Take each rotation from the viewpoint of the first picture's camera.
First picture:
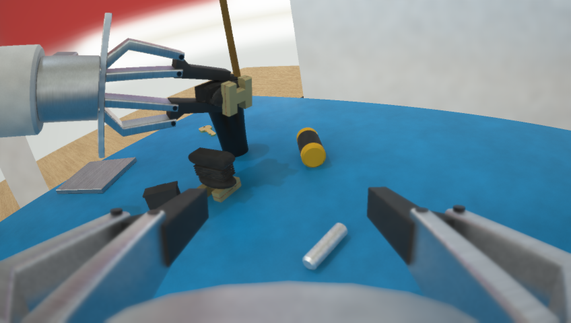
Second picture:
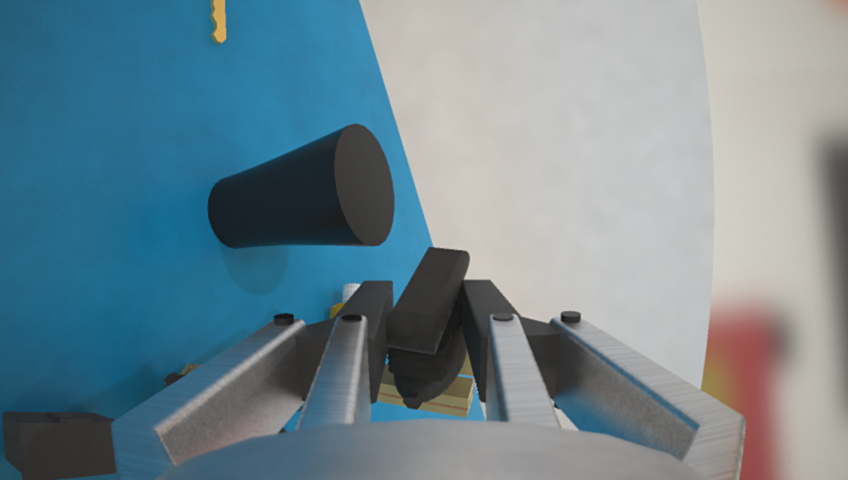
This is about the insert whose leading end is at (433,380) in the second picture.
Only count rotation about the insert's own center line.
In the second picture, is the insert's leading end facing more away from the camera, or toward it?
away

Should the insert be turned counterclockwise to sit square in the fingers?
no
